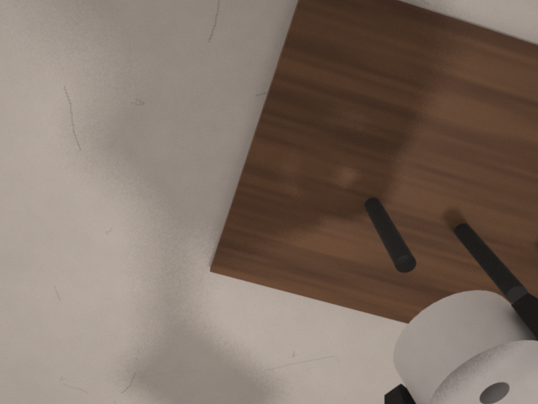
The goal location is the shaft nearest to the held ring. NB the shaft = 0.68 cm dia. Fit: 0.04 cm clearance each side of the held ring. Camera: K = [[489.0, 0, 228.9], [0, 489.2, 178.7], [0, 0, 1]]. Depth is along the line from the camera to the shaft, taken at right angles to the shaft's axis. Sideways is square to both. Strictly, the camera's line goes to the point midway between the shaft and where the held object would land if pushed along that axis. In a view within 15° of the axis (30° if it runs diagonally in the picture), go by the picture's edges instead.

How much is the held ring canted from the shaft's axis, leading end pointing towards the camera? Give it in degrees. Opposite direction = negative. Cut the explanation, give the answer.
11

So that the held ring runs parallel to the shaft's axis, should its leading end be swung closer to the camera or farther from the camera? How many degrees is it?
farther, 11 deg

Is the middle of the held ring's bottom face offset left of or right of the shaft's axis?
right

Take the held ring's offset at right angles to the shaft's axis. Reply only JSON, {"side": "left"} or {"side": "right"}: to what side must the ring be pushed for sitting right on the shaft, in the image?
{"side": "left"}

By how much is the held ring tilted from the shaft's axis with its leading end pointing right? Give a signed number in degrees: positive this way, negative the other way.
-7

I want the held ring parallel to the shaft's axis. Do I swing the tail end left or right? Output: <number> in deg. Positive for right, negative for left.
-7

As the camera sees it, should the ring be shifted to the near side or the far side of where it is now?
the near side

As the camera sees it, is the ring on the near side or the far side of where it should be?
the far side
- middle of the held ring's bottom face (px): x=452, y=339
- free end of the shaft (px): x=405, y=264
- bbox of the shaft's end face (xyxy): [395, 255, 416, 272]
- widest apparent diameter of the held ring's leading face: 131 px
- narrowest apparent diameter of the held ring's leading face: 78 px
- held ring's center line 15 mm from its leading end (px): x=489, y=387
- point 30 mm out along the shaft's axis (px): x=439, y=325
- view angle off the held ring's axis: 57 deg
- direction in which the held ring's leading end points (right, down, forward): [-0.19, -0.47, 0.86]
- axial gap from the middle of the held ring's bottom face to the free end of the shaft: 34 mm
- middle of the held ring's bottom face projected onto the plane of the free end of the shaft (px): x=412, y=268
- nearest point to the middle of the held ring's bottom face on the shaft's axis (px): x=445, y=334
